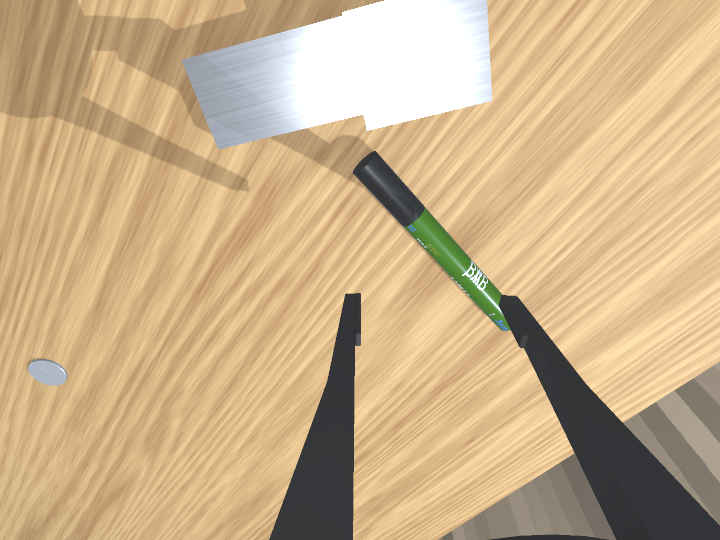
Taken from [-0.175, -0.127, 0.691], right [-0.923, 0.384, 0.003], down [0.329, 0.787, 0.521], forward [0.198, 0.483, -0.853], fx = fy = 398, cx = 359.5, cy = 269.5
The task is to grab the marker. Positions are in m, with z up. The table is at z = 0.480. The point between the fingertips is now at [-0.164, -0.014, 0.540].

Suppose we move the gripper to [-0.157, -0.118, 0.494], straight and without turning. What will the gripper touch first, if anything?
The stepped steel block
